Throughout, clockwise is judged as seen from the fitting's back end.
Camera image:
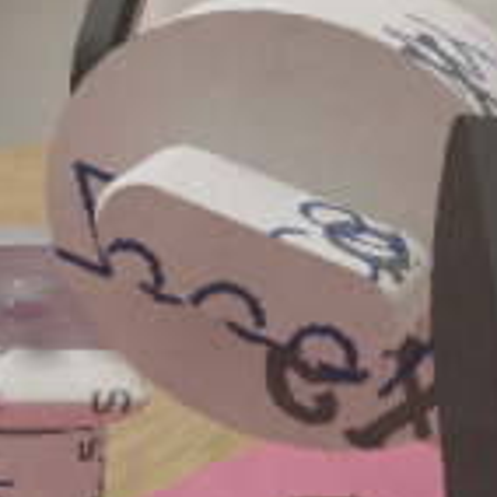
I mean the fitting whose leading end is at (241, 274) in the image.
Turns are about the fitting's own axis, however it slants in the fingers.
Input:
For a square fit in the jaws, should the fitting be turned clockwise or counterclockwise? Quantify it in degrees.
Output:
Clockwise, 17°
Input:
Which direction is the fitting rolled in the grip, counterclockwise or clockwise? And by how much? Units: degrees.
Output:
Counterclockwise, 17°
